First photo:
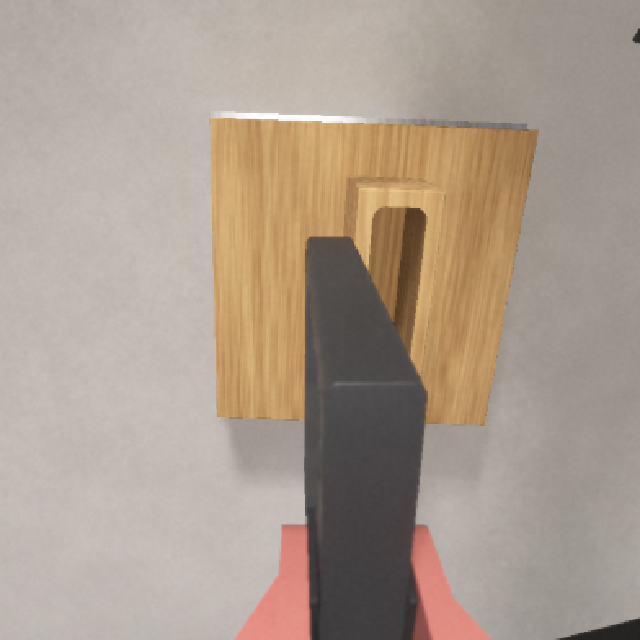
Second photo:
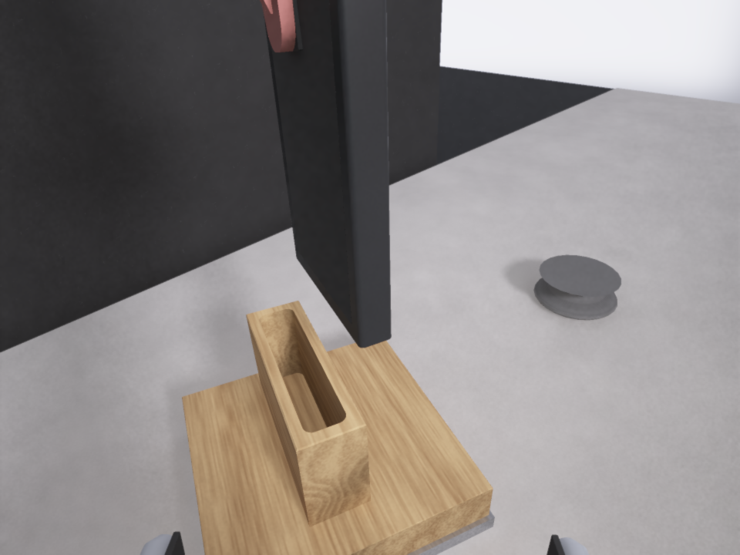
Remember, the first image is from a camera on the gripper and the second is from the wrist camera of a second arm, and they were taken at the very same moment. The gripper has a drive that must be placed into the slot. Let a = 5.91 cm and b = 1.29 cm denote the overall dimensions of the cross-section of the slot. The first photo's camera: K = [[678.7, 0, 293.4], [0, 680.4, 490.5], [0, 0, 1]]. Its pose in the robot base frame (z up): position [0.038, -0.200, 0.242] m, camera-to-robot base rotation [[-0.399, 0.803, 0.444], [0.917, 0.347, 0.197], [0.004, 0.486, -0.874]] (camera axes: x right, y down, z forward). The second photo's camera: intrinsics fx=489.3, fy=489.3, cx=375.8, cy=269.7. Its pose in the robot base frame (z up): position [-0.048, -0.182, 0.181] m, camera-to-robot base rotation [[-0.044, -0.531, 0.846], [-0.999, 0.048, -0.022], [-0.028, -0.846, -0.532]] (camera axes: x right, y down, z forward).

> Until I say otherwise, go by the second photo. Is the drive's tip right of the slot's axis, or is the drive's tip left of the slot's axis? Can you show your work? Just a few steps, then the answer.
Tip at (338, 292), slot at (297, 361)
Gap along the axis ≈ 20.6 mm
Pushed straight in, it lands at (342, 342)
Its miss has a component of 46.7 px right
Scale that way ≈ 3.04 px/mm
Offset = 46.7 / 3.04 = 15.4 mm
Final answer: Right
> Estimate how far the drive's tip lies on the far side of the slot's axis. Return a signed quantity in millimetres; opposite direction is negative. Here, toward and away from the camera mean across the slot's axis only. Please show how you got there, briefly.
The second photo: tip at (338, 292), slot at (297, 361)
The first photo: tip at (326, 366), slot at (388, 332)
Let g be the gap along the axis, d the offset away from the second photo's camera, and s the offset to the right in the second photo
s ≈ 15.4 mm
In the second photo it looks 19.0 mm out along the axis: 0.75 g + 0.66 d - 0.04 s = 19.0
In the first photo it looks -15.6 mm across the axis (right is positive): -0.68 d - 0.73 s = -15.6
Solving: g = 20.5 mm, d = 6.4 mm
Final answer: 6.4
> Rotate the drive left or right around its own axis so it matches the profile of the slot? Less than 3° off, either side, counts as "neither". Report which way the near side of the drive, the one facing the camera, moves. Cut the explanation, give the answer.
neither
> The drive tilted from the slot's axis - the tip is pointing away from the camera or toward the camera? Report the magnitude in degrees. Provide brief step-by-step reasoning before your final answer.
If it were straight, the drive would be seen about 56° from end-on
It's seen about 56° from end-on
Its tail end leans 56 - 56 = 0°
Final answer: 0°
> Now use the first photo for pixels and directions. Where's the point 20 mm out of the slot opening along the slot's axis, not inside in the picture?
(399, 357)
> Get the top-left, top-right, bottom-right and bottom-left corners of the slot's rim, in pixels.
(373, 206), (428, 208), (400, 439), (354, 437)
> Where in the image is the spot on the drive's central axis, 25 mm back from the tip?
(332, 407)
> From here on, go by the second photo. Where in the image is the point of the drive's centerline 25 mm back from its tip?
(332, 221)
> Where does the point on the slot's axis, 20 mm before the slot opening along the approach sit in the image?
(290, 312)
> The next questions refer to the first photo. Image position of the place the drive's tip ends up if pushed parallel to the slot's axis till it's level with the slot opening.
(322, 339)
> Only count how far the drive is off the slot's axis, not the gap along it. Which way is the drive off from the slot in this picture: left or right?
left
